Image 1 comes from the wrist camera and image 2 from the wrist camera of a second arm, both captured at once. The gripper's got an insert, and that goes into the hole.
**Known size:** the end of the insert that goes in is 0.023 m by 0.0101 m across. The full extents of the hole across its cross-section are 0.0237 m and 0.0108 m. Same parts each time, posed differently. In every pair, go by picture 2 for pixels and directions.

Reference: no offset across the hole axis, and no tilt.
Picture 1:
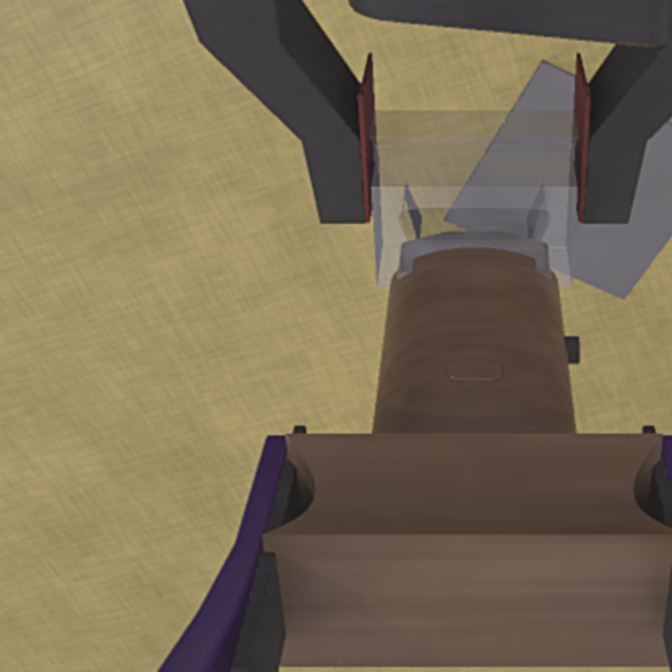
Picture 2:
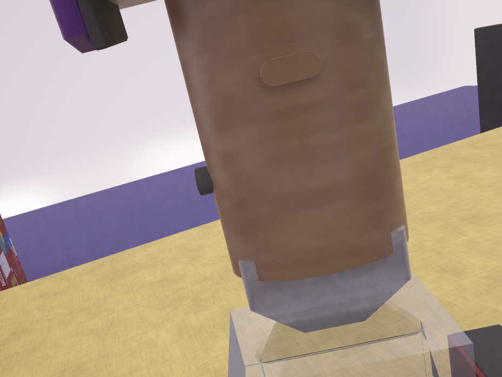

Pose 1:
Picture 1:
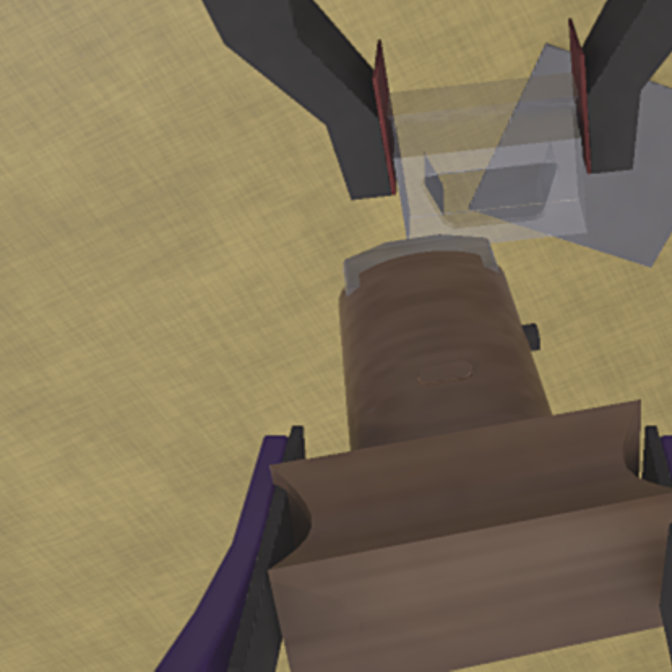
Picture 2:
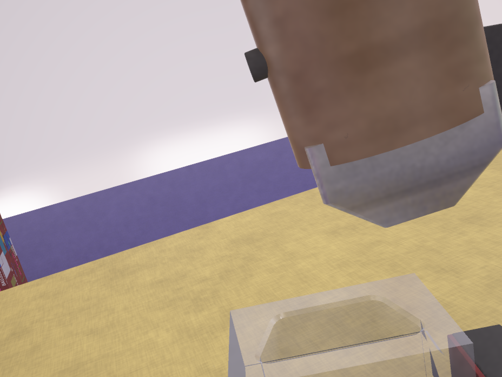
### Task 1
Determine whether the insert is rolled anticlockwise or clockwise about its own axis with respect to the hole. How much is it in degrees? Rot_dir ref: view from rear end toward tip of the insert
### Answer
Clockwise, 3°
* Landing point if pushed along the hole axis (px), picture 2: (427, 315)
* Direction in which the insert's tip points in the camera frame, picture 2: [0.35, 0.89, 0.27]
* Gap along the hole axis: 16.5 mm

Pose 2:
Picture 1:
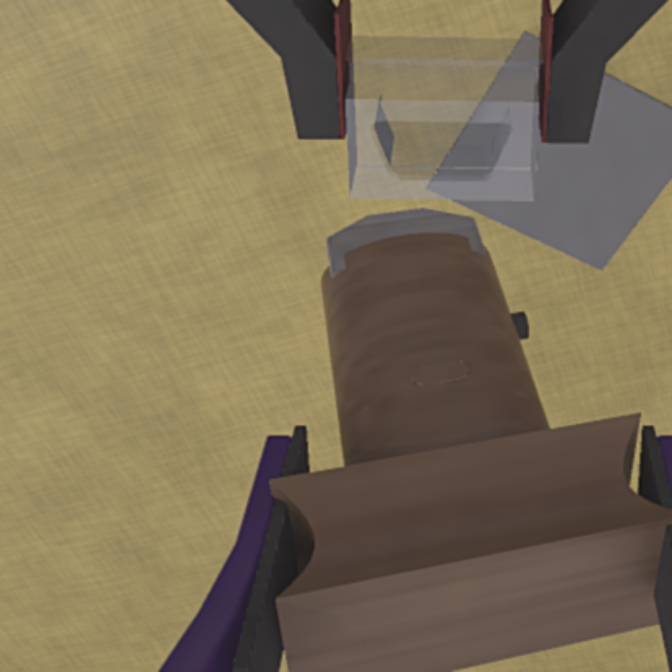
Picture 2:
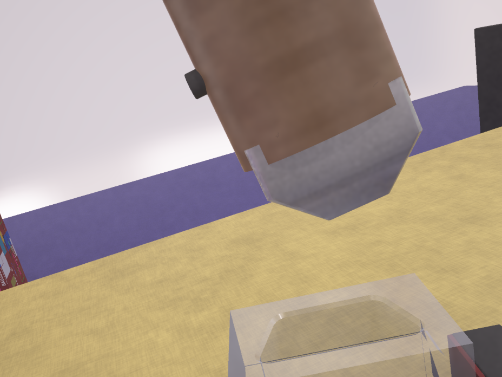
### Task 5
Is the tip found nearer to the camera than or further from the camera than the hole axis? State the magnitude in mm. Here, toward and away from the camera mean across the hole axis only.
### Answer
Further, 3.9 mm
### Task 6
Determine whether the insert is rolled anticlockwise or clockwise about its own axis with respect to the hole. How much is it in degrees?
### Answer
Anticlockwise, 1°
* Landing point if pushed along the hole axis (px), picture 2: (371, 305)
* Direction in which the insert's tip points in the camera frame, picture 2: [0.43, 0.89, 0.16]
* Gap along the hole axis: 17.4 mm

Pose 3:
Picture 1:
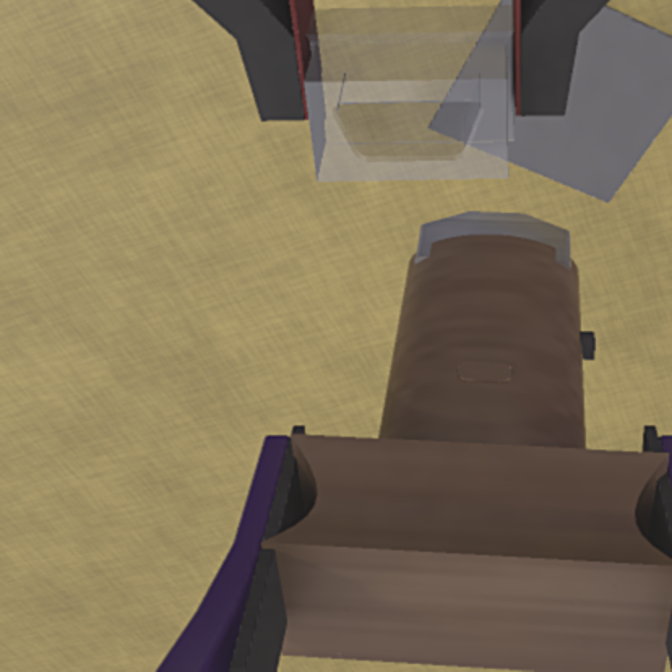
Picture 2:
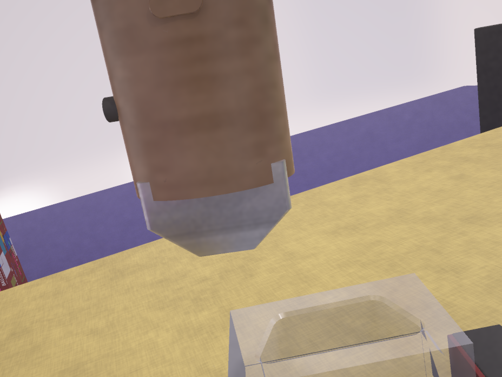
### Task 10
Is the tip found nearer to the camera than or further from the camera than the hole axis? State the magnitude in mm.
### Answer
Further, 10.2 mm
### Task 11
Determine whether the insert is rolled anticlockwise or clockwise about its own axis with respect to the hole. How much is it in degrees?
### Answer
Clockwise, 1°
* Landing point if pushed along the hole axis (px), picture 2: (242, 308)
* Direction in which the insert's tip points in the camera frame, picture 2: [0.16, 0.95, 0.28]
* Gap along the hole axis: 11.9 mm

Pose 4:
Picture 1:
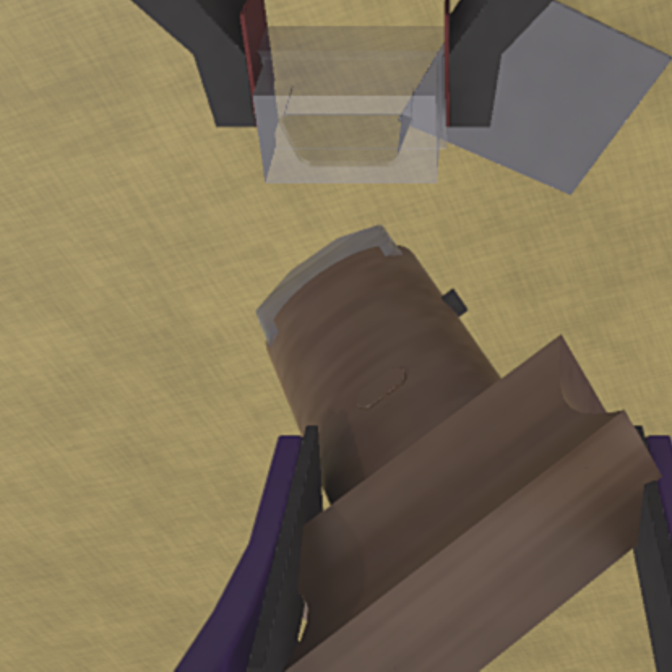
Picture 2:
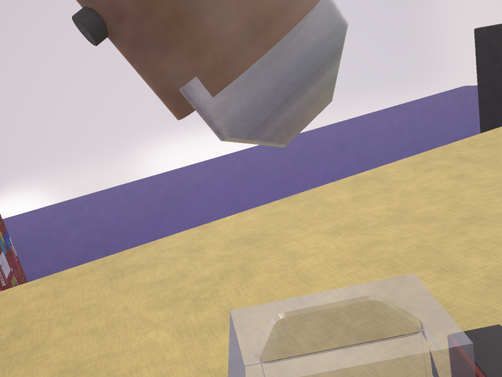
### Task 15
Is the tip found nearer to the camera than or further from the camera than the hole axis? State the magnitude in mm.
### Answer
Further, 1.8 mm
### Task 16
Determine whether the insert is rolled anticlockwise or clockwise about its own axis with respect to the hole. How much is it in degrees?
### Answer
Anticlockwise, 24°
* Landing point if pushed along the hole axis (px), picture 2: (337, 316)
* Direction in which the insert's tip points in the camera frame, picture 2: [0.61, 0.72, 0.34]
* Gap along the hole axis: 31.1 mm
